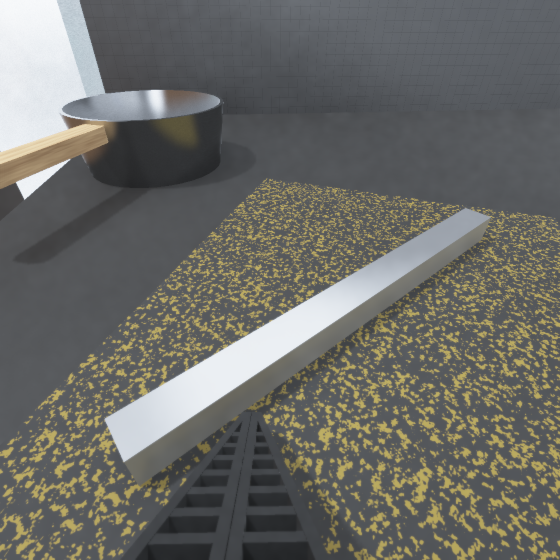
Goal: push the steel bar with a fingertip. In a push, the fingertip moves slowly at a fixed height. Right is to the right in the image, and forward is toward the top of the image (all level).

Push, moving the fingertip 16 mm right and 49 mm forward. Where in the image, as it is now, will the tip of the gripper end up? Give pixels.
[289, 334]

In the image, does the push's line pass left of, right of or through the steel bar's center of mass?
Left of it

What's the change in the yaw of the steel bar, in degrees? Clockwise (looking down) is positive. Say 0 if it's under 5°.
8
